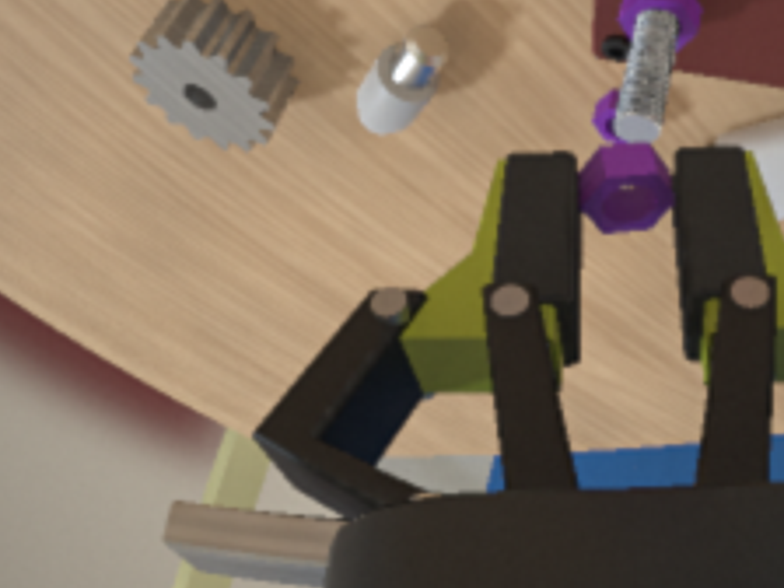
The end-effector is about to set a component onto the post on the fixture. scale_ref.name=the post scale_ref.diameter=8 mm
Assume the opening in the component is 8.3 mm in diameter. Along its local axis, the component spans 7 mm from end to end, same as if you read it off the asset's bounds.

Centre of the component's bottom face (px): (621,171)
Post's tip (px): (636,130)
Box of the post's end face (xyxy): [613, 114, 660, 145]
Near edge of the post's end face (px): (639,115)
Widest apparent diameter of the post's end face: 47 px
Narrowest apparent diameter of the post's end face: 30 px
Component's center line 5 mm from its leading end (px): (627,195)
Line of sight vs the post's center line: 51 deg
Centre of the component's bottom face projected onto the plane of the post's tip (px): (632,122)
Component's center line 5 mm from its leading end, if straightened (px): (616,198)

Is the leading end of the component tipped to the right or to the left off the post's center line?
Left

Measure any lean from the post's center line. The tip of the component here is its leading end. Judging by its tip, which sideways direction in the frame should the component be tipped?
Right

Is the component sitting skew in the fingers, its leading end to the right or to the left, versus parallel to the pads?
Left
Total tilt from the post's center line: 20 deg
